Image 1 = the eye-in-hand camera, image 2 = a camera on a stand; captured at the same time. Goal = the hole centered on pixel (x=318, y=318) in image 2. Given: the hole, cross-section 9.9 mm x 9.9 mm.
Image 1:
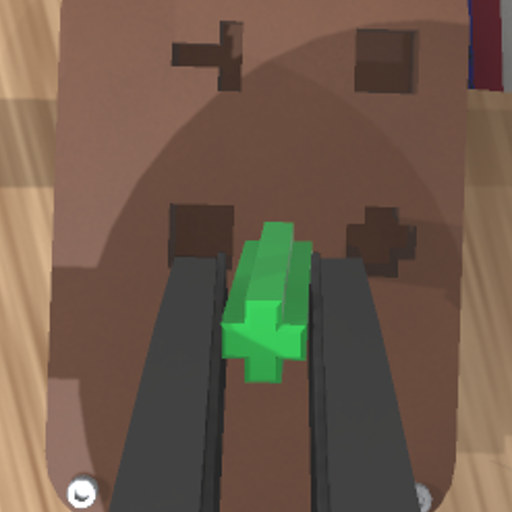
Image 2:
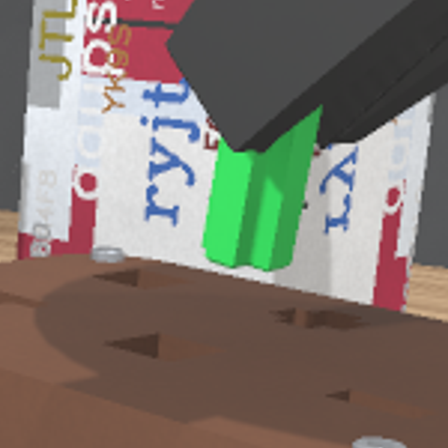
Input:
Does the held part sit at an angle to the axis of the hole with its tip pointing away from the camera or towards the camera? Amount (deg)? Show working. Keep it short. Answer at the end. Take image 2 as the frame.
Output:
If it were straight, the held part would be seen about 80° from end-on
It's seen about 73° from end-on
Its back end leans 80 - 73 = 7° towards the camera, so its tip points away from the camera
Answer: away, 7°
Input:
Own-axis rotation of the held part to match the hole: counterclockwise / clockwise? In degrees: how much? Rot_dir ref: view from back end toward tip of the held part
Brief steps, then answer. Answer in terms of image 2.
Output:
Across its tip, its midline runs from (215, 250) to (274, 270)
Matched to the hole, that would run from (216, 249) to (274, 270)
So it's rolled about 1° counterclockwise
Answer: clockwise, 1°
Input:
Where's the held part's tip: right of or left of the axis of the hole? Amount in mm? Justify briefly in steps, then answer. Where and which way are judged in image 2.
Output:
Tip at (244, 260), hole at (318, 318)
Gap along the axis ≈ 8.0 mm
Pushed straight in, it lands at (236, 335)
Its miss has a component of 79.8 px left
Scale that way ≈ 9.71 px/mm
Offset = 79.8 / 9.71 = 8.2 mm
Answer: left, 8.2 mm
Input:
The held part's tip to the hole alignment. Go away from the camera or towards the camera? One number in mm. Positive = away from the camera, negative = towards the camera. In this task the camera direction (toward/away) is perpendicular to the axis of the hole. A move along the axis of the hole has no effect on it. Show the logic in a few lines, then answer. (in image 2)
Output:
Image 2: tip at (244, 260), hole at (318, 318)
Image 1: tip at (279, 253), hole at (381, 241)
Let g be the gap along the axis, d the offset away from image 2's camera, and s the offset to the right in image 2
s ≈ -8.2 mm
In image 2 it looks 5.4 mm out along the axis: 0.98 g + 0.2 d = 5.4
In image 1 it looks -12.3 mm across the axis (right is positive): 1.0 d + 0.07 s = -12.3
Solving: g = 7.9 mm, d = -11.7 mm
Answer: +11.7
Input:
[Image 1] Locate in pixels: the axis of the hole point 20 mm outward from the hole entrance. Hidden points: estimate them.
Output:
(399, 273)
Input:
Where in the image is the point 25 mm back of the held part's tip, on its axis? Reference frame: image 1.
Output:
(265, 330)
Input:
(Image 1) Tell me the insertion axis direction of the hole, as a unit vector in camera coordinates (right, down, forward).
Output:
[-0.02, 0.01, 1.00]
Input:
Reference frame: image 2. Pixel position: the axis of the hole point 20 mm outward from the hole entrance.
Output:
(341, 136)
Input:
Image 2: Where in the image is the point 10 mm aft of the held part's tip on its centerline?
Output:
(261, 166)
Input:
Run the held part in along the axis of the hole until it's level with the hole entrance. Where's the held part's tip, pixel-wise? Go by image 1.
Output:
(279, 241)
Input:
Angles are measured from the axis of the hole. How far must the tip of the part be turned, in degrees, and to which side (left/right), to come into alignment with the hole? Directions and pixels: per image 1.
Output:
3 degrees, left
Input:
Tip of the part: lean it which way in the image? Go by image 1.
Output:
Left
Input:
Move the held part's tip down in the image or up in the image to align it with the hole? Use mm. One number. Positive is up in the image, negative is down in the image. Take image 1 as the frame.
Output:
-0.1
